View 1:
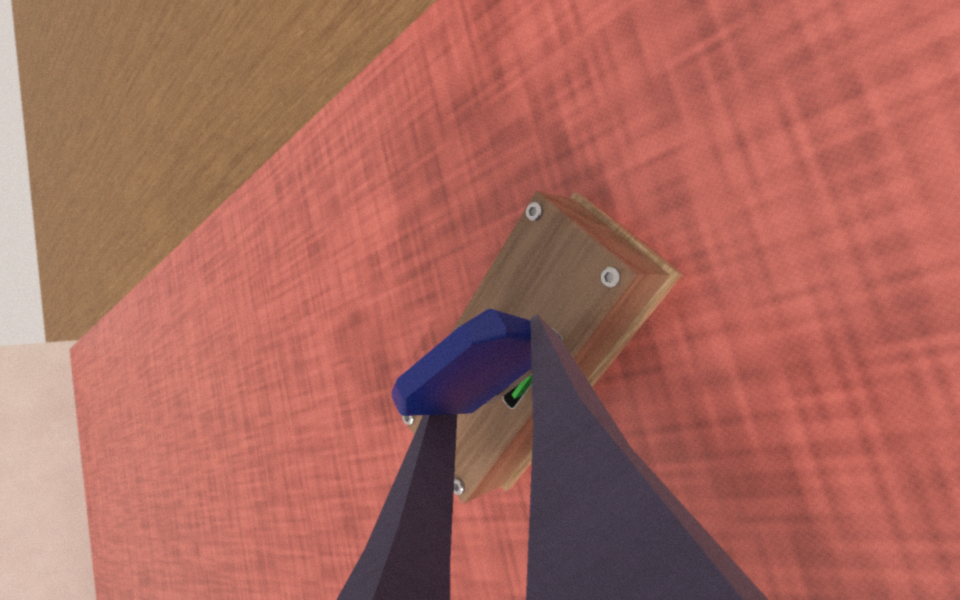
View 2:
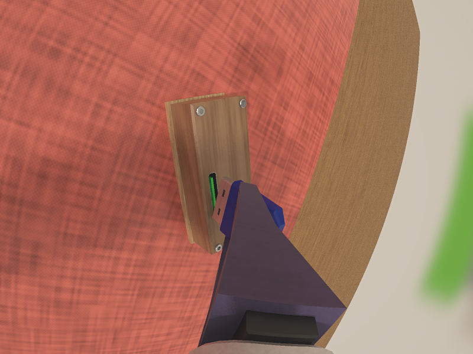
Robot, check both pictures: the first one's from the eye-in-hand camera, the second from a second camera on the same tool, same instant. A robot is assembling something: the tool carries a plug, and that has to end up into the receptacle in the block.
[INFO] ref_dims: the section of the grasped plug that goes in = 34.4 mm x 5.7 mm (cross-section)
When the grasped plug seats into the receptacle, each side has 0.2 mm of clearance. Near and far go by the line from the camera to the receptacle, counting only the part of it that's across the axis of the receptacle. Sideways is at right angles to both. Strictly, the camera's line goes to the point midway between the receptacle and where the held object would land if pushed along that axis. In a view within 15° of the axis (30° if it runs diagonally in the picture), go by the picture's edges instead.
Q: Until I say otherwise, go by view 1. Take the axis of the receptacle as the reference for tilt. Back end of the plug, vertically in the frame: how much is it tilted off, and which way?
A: 8.1°, up
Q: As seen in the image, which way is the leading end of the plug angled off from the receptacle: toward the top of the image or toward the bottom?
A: bottom
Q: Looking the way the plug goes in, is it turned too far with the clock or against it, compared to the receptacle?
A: With it
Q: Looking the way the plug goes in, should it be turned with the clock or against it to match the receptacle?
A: Against it
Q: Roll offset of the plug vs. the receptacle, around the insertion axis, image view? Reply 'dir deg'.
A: cw 11.5
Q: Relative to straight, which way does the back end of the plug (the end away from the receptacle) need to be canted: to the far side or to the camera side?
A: Far side
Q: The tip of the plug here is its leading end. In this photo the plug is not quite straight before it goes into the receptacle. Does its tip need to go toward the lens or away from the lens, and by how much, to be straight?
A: Toward the lens, 11.8°
